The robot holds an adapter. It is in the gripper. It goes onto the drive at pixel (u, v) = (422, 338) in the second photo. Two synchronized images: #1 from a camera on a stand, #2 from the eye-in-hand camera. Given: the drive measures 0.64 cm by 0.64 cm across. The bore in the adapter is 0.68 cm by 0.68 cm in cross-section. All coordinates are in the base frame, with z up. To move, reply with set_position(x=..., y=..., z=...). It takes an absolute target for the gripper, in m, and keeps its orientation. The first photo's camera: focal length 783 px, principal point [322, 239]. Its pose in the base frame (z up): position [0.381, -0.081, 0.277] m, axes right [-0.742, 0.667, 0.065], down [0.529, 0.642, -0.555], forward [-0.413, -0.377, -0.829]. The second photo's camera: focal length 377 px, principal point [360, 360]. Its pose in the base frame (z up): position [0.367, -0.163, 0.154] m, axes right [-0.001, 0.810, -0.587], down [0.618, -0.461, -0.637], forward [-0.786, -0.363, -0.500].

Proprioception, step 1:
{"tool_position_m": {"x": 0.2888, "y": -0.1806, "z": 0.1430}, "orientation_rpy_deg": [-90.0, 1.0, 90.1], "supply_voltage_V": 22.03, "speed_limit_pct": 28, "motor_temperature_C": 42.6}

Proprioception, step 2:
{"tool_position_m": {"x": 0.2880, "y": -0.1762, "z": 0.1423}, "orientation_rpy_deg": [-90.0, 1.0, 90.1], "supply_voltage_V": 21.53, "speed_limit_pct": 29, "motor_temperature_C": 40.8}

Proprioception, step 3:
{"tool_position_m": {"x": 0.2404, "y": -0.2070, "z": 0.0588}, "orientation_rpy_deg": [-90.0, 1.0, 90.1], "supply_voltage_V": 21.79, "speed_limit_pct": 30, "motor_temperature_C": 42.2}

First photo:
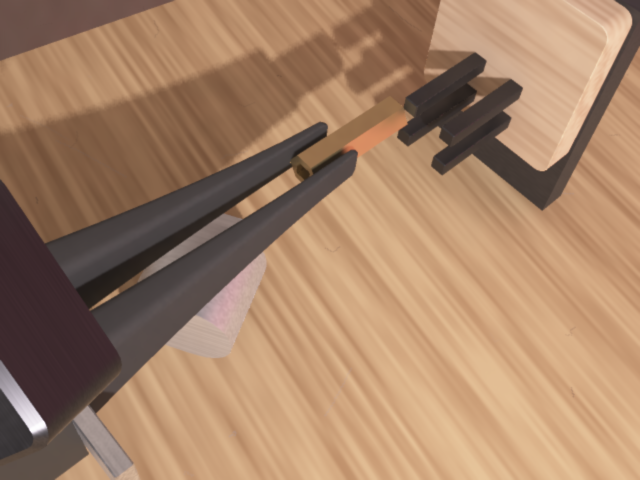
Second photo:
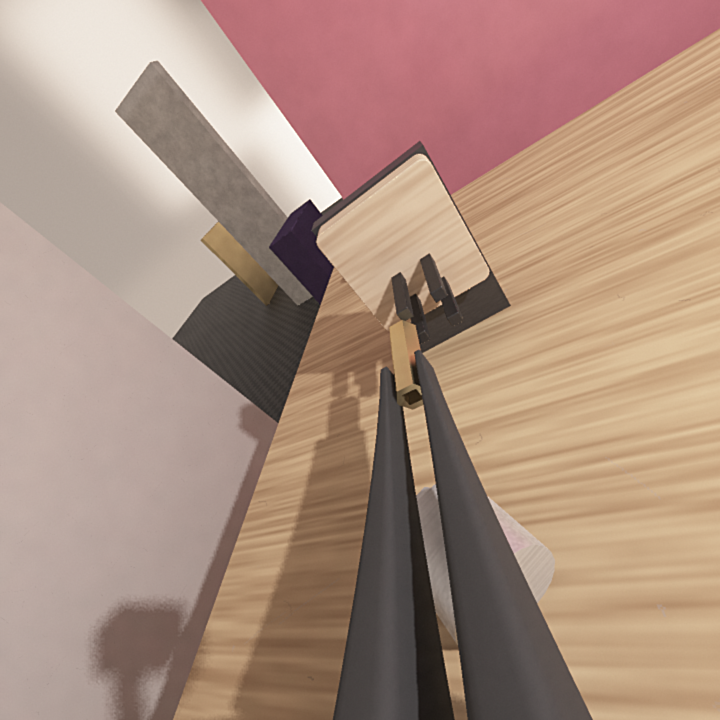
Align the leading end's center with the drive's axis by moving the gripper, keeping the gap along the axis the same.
set_position(x=0.2404, y=-0.2011, z=0.0492)

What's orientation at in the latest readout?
[-90.0, 1.0, 90.1]

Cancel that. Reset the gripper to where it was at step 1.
set_position(x=0.2888, y=-0.1806, z=0.1430)
